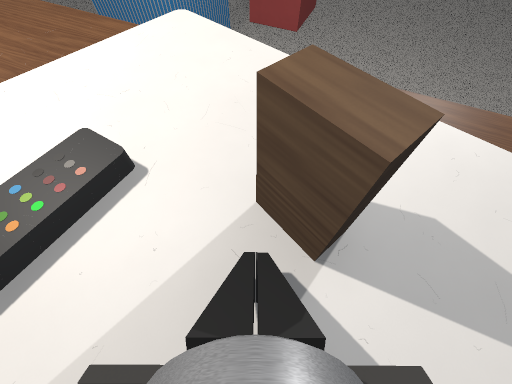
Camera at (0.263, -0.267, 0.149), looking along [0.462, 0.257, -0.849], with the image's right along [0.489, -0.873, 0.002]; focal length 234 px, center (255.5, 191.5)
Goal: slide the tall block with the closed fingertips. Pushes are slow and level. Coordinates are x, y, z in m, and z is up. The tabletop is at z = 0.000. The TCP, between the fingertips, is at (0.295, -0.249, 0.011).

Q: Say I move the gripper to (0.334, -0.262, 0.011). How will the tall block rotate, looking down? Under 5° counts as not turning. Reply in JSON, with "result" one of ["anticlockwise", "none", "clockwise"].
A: {"result": "anticlockwise"}

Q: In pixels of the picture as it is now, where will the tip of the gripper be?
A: (302, 220)
